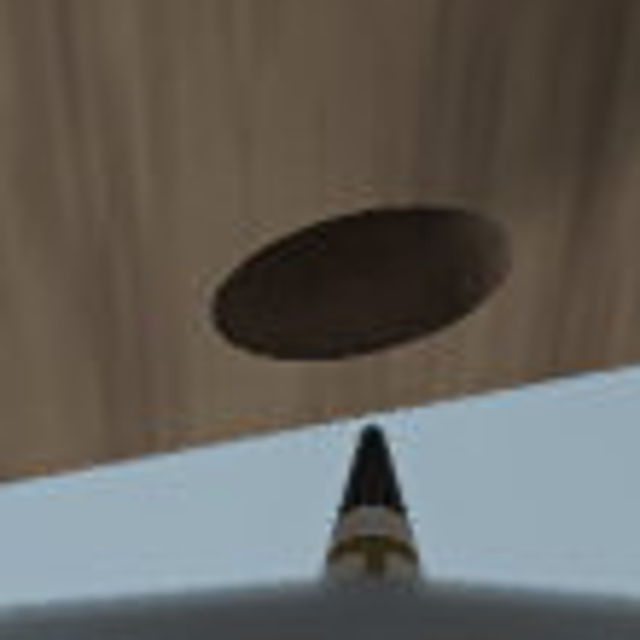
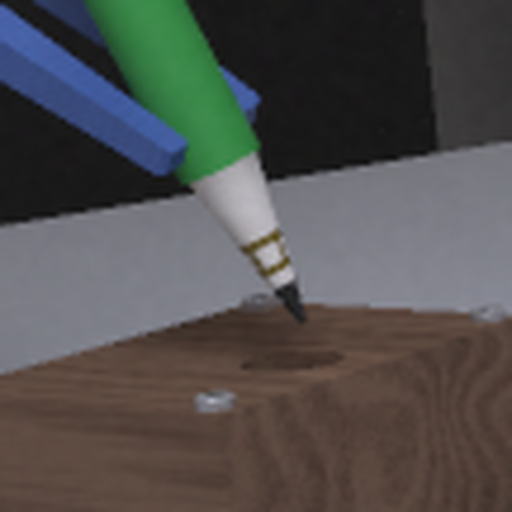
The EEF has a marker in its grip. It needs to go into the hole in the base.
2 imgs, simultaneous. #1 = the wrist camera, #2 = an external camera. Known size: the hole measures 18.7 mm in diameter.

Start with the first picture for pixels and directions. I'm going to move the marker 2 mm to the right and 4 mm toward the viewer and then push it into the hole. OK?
No. Swing the marker's tail end 10° to the right and 19° away from the viewer, pivoting on its leading end. Then make that move, and push it straight in.
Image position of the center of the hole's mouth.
(363, 286)
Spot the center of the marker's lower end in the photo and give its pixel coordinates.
(372, 434)
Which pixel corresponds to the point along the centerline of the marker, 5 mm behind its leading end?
(372, 498)
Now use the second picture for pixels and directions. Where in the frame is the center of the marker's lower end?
(303, 322)
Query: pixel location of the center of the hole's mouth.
(292, 361)
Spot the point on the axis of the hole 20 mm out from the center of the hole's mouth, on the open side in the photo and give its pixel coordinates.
(279, 250)
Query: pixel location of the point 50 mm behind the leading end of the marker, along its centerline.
(167, 64)
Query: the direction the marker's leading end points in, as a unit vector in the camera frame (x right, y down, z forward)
[0.42, 0.86, 0.30]
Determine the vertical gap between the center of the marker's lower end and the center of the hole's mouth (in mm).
8 mm
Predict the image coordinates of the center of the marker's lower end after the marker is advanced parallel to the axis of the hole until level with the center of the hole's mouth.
(308, 363)
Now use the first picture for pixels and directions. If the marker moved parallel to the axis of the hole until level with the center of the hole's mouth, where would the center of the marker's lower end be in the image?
(346, 324)
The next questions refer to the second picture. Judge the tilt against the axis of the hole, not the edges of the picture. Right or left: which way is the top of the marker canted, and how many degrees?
Left, 21 degrees
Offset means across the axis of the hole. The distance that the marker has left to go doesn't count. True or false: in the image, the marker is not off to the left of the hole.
True
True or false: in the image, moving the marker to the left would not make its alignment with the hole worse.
True
